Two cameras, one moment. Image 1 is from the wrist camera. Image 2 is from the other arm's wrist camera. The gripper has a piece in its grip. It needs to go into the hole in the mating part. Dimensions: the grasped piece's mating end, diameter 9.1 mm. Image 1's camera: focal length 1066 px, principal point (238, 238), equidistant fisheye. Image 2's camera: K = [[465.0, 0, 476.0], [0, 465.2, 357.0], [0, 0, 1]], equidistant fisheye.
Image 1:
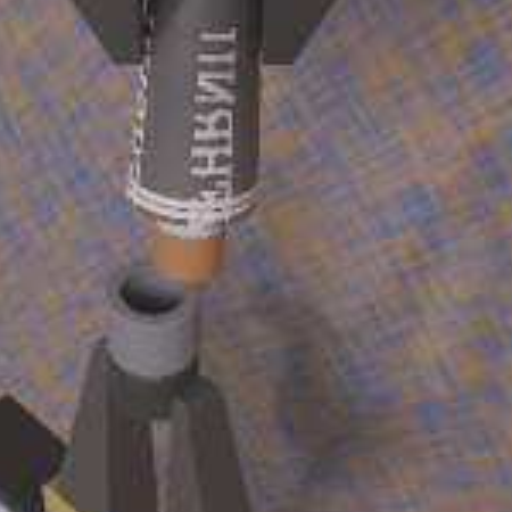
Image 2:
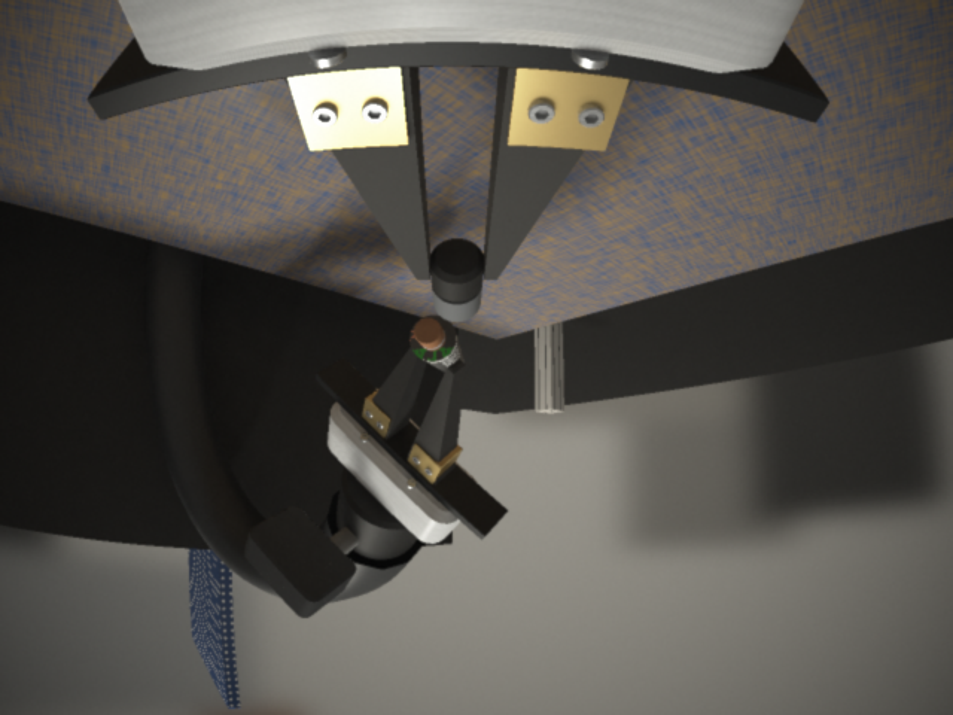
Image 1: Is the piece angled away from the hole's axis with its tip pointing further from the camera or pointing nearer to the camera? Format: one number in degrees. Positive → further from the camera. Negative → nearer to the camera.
-12.7

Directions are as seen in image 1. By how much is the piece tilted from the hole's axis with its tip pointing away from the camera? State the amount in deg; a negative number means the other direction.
-12.7

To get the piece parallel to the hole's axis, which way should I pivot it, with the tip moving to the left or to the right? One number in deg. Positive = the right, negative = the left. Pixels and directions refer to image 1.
2.2

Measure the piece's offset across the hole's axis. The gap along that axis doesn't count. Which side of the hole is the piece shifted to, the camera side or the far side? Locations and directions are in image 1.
The camera side, 9 mm.

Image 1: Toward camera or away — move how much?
9 mm away from the camera.

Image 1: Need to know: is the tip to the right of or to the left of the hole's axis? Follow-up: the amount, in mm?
5 mm right

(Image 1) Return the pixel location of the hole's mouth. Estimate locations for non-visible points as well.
(153, 290)

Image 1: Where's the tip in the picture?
(187, 264)

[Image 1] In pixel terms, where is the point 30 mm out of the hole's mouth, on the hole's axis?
(152, 125)

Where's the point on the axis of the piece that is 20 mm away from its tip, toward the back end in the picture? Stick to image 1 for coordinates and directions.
(196, 125)

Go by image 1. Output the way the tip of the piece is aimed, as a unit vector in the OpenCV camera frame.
[-0.08, 0.87, 0.50]

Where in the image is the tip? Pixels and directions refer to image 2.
(427, 330)

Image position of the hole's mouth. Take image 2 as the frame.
(457, 301)

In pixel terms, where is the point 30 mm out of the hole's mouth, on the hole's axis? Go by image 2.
(457, 341)

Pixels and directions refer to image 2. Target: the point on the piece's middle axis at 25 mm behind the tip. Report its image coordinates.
(439, 346)

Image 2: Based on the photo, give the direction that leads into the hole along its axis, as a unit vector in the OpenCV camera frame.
[0.04, -0.37, -0.93]

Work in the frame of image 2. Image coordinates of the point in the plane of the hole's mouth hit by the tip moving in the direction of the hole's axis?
(424, 310)

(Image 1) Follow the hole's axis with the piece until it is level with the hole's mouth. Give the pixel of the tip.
(186, 336)

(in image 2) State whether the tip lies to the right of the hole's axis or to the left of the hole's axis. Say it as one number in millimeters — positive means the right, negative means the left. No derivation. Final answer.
-10

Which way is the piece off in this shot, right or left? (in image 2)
It's off to the left.
